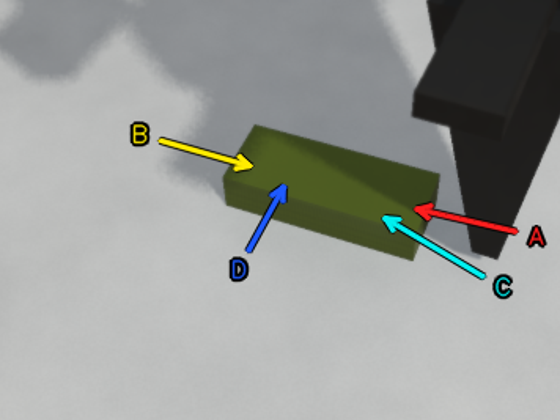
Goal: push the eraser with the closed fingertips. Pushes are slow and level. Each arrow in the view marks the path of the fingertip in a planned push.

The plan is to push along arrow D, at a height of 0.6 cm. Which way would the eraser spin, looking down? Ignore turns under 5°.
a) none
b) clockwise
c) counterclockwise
b
